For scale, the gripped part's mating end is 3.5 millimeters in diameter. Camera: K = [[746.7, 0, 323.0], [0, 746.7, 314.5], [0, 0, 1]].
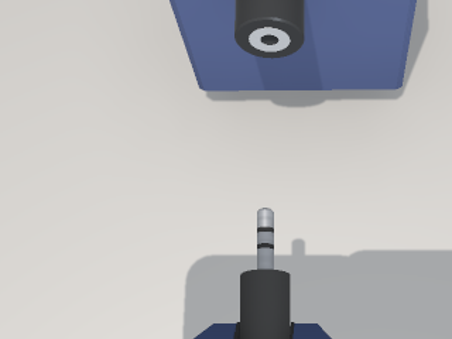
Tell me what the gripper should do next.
Move the gripped part 3 mm further from the camera. Then slide it straight in.
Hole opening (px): (269, 39)
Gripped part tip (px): (265, 209)
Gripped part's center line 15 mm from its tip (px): (265, 280)
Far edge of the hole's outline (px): (269, 45)
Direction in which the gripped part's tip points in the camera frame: [-0.01, -0.98, 0.19]
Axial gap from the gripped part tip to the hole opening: 41 mm
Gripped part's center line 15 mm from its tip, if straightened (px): (264, 279)
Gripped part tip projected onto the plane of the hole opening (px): (268, 32)
